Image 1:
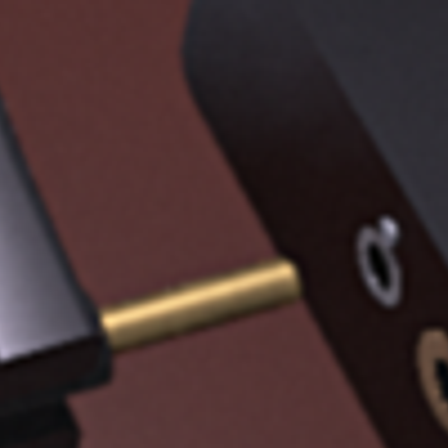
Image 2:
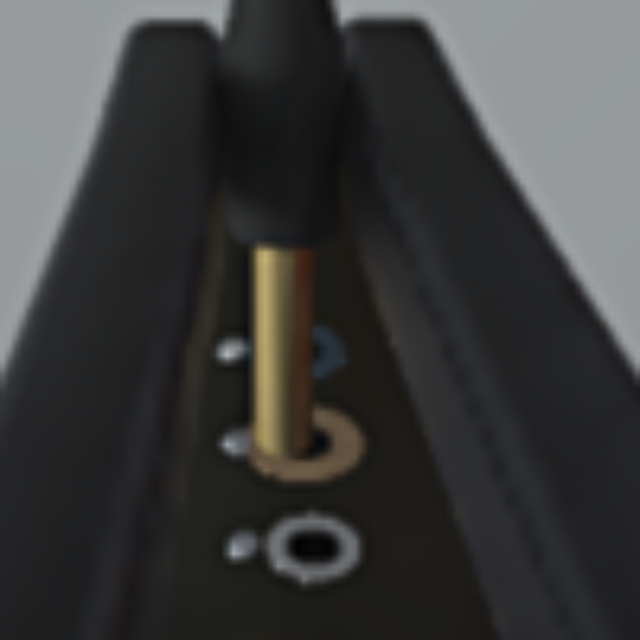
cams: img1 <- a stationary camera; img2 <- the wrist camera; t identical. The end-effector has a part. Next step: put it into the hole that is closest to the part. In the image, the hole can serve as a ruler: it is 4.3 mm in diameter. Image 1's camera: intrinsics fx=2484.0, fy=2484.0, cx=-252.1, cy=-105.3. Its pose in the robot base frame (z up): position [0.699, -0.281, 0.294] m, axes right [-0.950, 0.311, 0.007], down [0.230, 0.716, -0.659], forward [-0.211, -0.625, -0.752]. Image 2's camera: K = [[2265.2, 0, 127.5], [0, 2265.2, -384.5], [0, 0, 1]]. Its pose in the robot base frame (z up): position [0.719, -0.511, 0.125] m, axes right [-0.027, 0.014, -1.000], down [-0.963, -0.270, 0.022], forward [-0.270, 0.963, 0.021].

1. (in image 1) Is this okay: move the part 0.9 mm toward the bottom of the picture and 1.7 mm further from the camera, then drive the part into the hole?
Yes. It's already straight, so go ahead.
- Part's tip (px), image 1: [293, 279]
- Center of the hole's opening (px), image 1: [379, 266]
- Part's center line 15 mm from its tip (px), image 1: [127, 326]
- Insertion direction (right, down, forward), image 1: [0.95, -0.23, 0.21]
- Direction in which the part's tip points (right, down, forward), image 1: [0.95, -0.23, 0.21]
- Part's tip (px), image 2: [285, 446]
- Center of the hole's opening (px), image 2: [313, 547]
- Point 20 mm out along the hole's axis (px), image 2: [311, 300]
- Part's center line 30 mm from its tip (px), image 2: [282, 58]
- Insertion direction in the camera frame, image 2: [0.03, 0.96, 0.27]
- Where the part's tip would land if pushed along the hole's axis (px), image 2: [286, 548]
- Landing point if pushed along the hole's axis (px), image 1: [383, 253]
